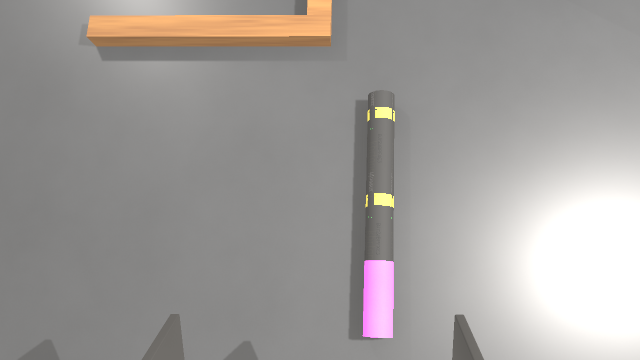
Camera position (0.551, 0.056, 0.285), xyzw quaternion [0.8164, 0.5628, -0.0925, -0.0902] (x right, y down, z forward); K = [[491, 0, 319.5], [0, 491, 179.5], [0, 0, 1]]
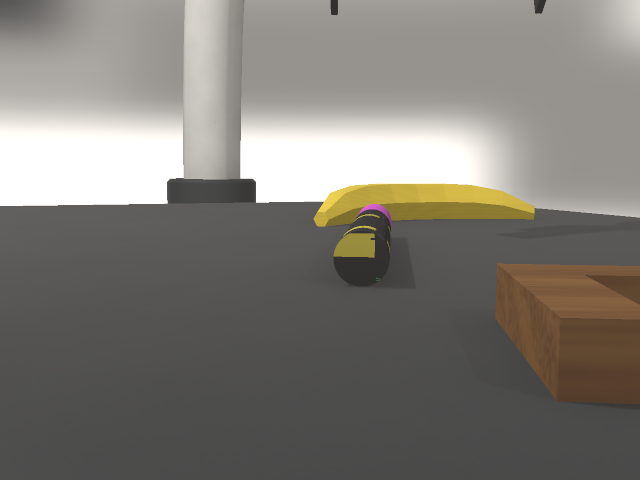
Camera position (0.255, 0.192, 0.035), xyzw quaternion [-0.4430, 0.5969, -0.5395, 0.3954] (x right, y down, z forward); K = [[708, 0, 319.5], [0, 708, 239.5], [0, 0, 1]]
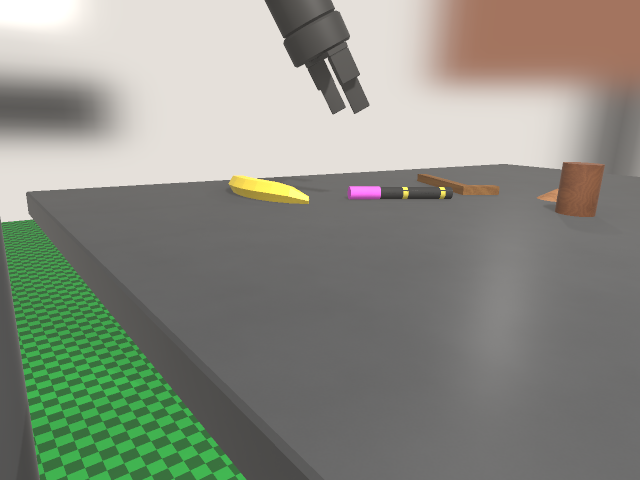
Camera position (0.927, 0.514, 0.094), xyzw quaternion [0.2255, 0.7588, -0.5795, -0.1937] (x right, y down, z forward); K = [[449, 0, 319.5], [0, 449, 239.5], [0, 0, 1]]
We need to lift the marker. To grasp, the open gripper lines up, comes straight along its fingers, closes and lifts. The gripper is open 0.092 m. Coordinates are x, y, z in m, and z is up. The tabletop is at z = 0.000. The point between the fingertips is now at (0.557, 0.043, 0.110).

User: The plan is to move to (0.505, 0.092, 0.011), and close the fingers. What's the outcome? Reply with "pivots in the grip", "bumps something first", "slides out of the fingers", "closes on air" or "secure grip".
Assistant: secure grip

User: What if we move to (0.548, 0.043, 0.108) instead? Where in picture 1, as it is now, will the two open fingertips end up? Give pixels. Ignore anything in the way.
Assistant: (178, 315) and (440, 315)

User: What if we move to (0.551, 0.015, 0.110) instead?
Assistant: (103, 350) and (370, 352)

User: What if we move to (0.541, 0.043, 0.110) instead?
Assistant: (170, 294) and (432, 294)

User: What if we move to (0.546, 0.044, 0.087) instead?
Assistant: (198, 308) and (432, 308)

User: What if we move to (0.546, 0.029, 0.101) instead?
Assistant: (145, 321) and (397, 321)

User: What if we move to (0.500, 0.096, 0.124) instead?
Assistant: (269, 128) and (535, 123)

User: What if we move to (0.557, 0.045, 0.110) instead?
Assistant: (189, 337) and (458, 338)

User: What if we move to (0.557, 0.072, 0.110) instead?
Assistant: (261, 309) and (531, 310)
